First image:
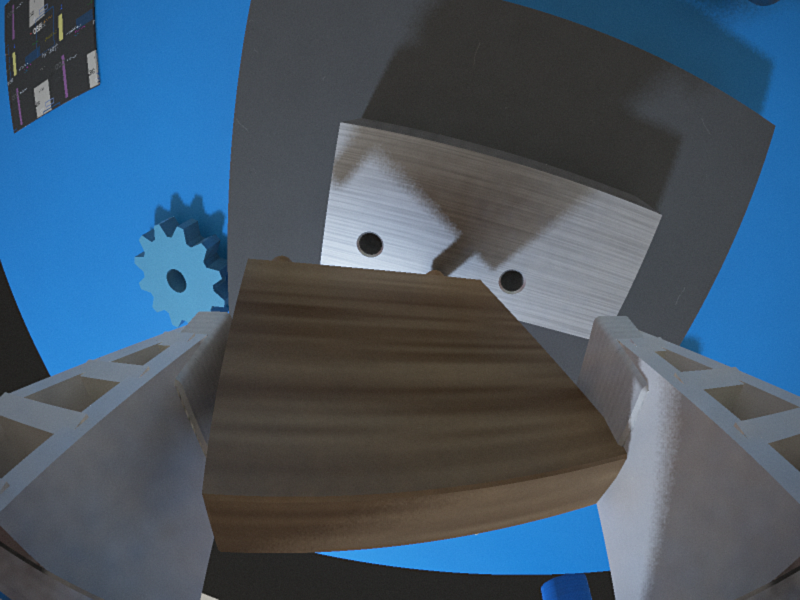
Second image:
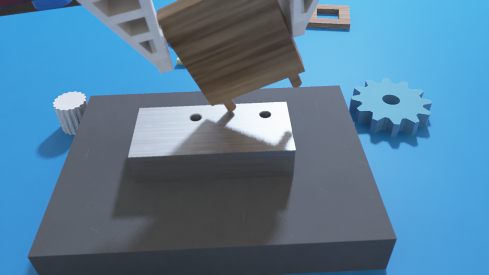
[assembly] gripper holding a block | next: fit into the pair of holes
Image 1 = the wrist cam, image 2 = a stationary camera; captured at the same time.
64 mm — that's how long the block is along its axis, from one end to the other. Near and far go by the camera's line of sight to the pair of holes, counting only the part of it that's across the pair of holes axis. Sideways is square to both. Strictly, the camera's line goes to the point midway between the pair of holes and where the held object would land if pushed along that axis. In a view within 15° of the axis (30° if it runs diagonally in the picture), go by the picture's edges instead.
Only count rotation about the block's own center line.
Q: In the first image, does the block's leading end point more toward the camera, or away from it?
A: Away

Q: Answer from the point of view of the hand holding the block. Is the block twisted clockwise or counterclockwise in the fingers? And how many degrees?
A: Clockwise, 12 degrees

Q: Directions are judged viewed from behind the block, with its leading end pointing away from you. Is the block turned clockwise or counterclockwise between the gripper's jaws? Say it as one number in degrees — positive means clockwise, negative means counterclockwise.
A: 12

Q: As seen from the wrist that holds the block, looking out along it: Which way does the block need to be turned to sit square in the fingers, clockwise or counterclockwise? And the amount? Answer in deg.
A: Counterclockwise, 12 degrees
